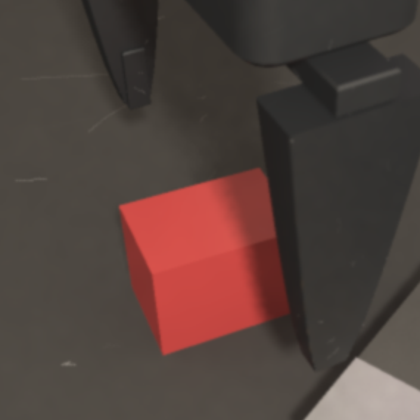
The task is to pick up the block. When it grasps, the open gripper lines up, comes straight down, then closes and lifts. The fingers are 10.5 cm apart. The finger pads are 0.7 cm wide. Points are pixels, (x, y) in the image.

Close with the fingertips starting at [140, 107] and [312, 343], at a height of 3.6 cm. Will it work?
No.
